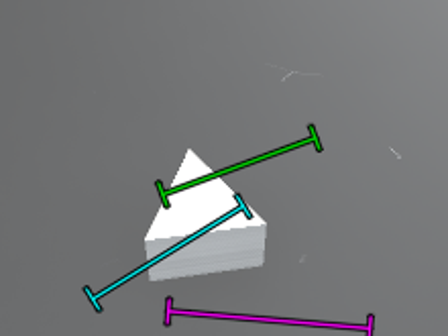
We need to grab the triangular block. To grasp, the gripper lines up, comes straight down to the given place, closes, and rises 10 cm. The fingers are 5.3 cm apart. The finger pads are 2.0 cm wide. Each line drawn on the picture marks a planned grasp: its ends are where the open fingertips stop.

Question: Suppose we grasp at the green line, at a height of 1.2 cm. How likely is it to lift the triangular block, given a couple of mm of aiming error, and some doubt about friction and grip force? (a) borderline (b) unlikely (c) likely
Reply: b
